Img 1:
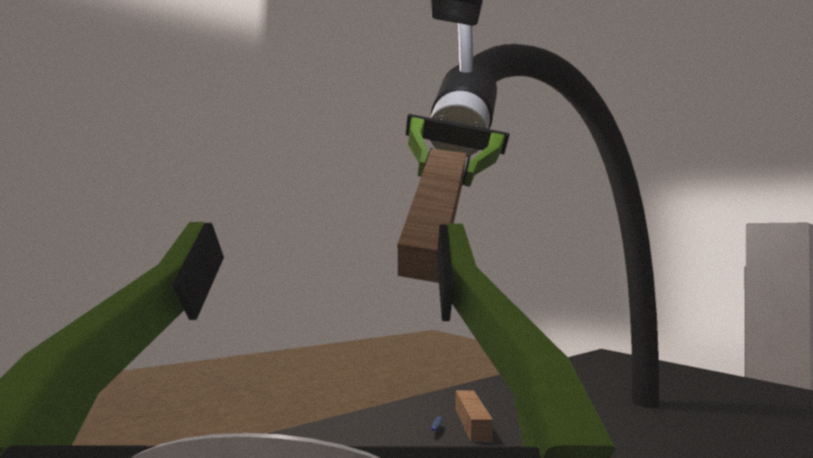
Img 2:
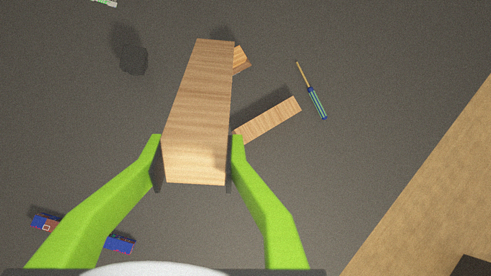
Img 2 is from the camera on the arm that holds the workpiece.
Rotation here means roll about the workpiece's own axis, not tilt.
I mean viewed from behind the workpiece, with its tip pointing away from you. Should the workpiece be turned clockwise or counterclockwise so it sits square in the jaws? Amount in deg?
counterclockwise, 5°
